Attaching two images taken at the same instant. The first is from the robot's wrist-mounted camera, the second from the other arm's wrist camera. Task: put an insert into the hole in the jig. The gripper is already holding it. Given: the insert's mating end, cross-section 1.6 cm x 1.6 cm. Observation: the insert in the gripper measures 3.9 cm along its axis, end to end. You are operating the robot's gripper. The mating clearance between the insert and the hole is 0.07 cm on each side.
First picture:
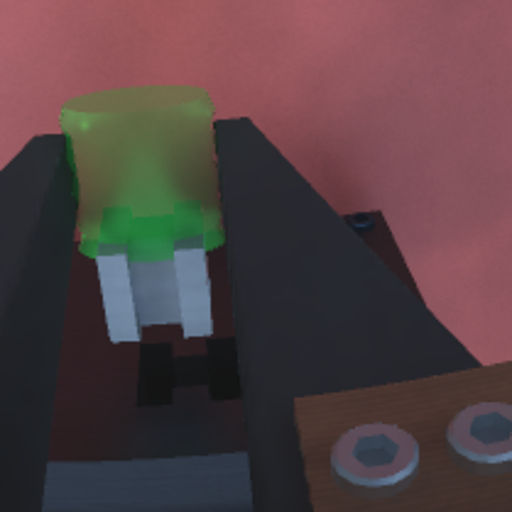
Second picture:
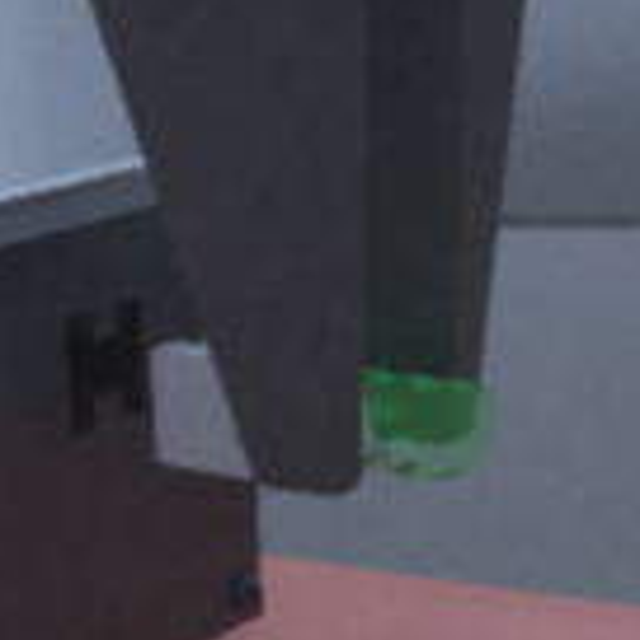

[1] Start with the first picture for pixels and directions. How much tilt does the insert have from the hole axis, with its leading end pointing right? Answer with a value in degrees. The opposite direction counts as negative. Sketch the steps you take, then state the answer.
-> Leading end at x=162, y=312
30 mm back along its center line: x=141, y=152
If it were straight, that would be at x=141, y=152
The difference has a component of 0.0 px left
At about 6.64 px/mm, that's 0.0 / 6.64 = 0.0 mm
Its back end leans asin(0.0 / 30) = 0° that way
Answer: 0
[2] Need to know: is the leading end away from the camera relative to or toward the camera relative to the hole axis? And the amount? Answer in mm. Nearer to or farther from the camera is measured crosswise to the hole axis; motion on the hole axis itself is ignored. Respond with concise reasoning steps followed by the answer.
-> The first picture: leading end at x=162, y=312, hole at x=190, y=370
The second picture: leading end at x=187, y=392, hole at x=106, y=366
Let g be the gap along the axis, d the offset away from the first picture's camera, and s the offset to the right in the first picture
s ≈ -3.3 mm
In the first picture it looks 10.4 mm out along the axis: 0.78 g + 0.63 d + 0.01 s = 10.4
In the second picture it looks 1.9 mm across the axis (down is positive): 0.93 d + 0.37 s = 1.9
Solving: g = 10.7 mm, d = 3.4 mm
Answer: 3.4 mm away
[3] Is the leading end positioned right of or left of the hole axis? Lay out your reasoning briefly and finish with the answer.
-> Leading end at x=162, y=312, hole at x=190, y=370
Gap along the axis ≈ 10.7 mm
Pushed straight in, it lands at x=169, y=361
Its miss has a component of 19.6 px left
Scale that way ≈ 5.97 px/mm
Offset = 19.6 / 5.97 = 3.3 mm
Answer: left
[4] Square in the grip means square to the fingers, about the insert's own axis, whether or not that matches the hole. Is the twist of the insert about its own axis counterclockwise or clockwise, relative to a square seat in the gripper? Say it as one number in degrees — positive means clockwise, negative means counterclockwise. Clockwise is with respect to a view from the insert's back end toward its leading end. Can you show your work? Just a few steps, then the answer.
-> Across its leading end, its midline runs from x=116, y=315 to x=208, y=308
Square in the fingers, that would run from x=116, y=315 to x=208, y=308
So it's rolled about 0°
Answer: 0
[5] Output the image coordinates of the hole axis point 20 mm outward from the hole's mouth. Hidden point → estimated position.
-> x=178, y=275
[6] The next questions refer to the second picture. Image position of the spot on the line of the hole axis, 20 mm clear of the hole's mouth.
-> x=230, y=384
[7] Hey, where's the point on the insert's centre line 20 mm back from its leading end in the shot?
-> x=319, y=412
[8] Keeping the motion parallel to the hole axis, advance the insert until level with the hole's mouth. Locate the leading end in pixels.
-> x=122, y=382
